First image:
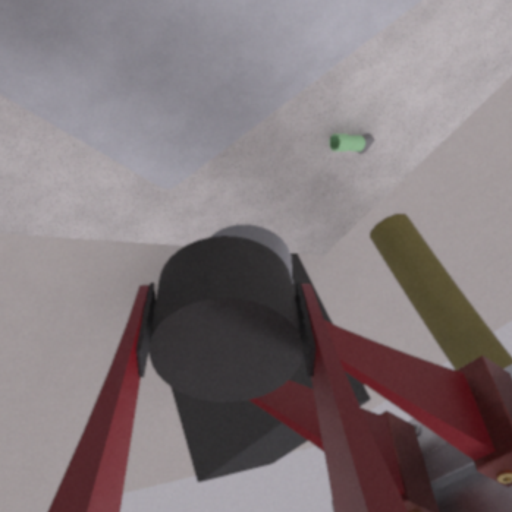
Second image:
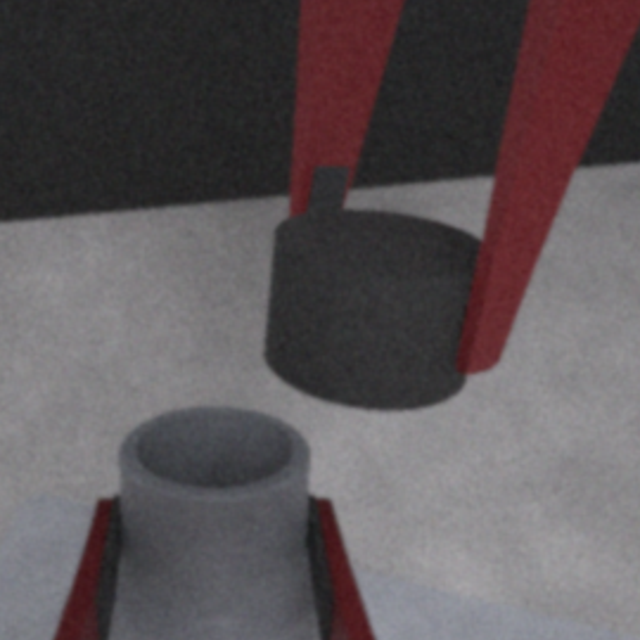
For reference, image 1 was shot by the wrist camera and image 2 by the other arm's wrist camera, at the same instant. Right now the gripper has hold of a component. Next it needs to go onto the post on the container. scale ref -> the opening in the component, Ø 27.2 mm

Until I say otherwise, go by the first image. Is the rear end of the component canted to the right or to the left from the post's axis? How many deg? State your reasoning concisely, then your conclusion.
Leading end at (225, 287)
20 mm back along its center line: (225, 353)
If it were straight, that would be at (217, 353)
The difference has a component of 7.9 px to the right
At about 4.77 px/mm, that's 7.9 / 4.77 = 1.7 mm
Its rear end leans asin(1.7 / 20) = 5° that way, so its leading end points to the left
Answer: Right, 5°
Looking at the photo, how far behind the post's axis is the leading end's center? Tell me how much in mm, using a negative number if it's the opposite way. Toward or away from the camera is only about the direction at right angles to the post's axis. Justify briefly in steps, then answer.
The first image: leading end at (225, 287), post at (238, 369)
The second image: leading end at (363, 361), post at (214, 446)
Let g be the gap along the axis, d the offset away from the first image's camera, and s the offset to the right in the first image
s ≈ -5.3 mm
In the first image it looks -18.4 mm out along the axis: 0.78 g + 0.62 d + 0.01 s = -18.4
In the second image it looks 13.5 mm out along the axis: 0.88 g - 0.28 d - 0.39 s = 13.5
Solving: g = 2.6 mm, d = -32.8 mm
Answer: -32.8
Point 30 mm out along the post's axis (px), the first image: (232, 475)
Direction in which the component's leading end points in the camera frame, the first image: [0.00, -0.55, 0.84]
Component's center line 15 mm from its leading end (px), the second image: (376, 273)
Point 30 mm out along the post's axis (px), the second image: (214, 229)
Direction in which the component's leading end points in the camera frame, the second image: [-0.05, 0.89, 0.46]
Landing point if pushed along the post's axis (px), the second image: (362, 377)
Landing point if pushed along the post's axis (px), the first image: (225, 280)
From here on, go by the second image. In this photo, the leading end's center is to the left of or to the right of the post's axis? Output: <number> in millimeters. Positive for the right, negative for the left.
+21.2
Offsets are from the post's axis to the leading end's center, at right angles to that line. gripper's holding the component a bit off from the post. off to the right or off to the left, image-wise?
to the right
